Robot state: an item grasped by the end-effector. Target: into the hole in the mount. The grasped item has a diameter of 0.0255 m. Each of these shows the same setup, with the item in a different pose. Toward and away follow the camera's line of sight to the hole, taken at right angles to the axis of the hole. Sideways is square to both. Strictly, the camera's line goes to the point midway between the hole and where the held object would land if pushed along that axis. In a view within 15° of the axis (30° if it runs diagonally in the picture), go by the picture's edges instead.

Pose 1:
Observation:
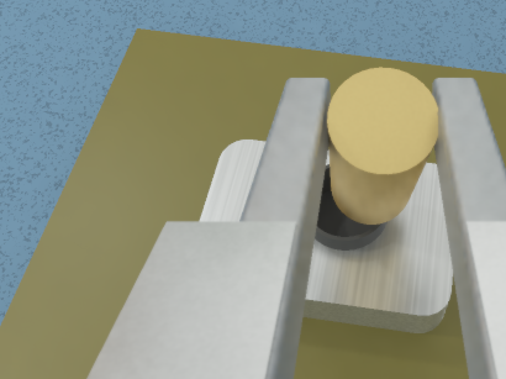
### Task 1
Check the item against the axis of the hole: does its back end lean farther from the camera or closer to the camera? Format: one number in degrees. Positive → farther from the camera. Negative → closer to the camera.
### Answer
-14
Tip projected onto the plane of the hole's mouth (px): (371, 199)

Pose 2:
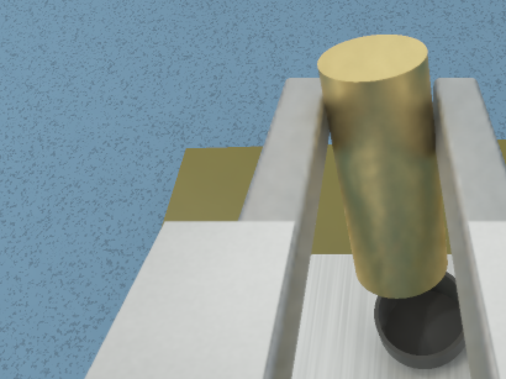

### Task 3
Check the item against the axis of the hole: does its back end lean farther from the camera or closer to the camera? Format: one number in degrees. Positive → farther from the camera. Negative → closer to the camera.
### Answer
21
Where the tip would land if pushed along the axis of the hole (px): (410, 299)

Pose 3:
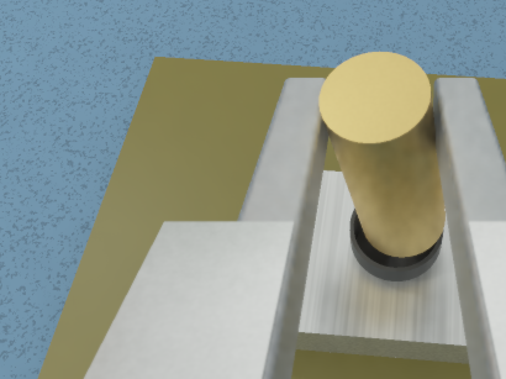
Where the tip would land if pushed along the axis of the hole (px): (402, 224)

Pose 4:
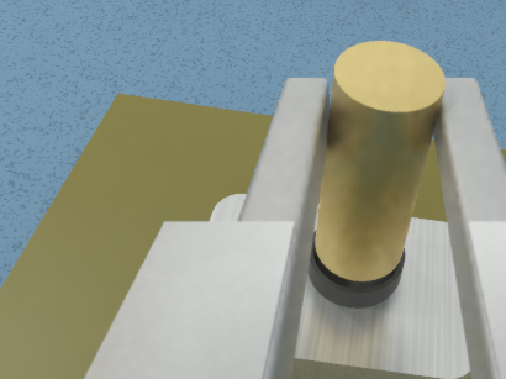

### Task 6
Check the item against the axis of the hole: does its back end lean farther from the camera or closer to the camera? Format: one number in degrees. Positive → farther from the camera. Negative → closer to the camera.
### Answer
0
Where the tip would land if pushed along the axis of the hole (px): (356, 258)

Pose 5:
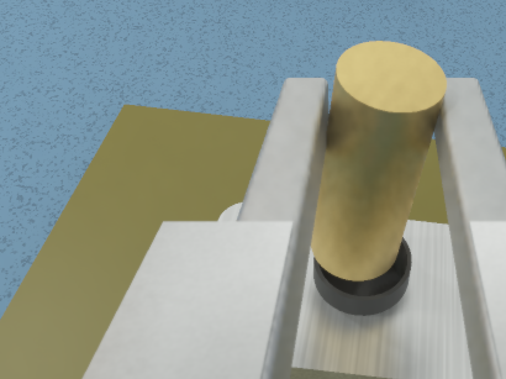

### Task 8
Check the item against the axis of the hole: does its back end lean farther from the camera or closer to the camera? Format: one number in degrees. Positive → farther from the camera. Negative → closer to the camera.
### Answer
0
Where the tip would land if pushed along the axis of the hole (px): (353, 256)

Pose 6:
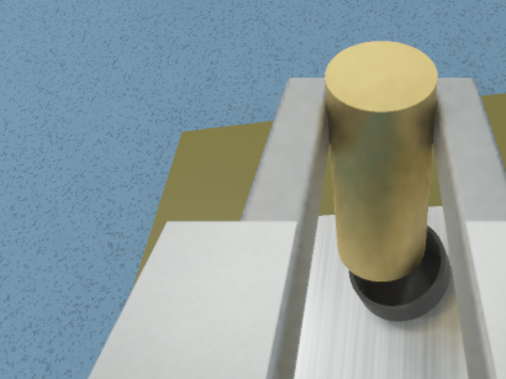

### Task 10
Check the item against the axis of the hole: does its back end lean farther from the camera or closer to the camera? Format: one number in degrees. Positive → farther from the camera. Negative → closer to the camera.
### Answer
2
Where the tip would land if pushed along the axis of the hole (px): (385, 251)

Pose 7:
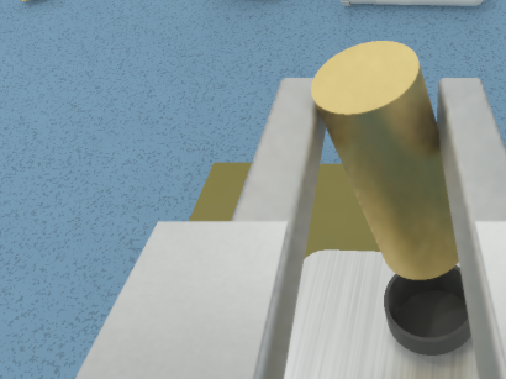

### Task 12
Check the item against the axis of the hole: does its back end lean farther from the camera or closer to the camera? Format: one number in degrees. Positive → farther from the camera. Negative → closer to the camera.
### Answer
1
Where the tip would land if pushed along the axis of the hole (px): (431, 290)

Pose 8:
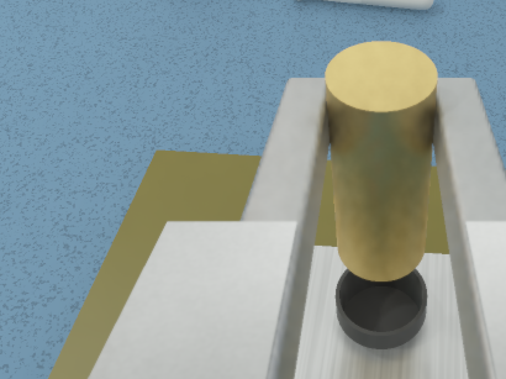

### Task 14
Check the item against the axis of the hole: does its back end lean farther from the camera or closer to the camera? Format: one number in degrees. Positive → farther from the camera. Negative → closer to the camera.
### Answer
0
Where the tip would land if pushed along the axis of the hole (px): (381, 293)
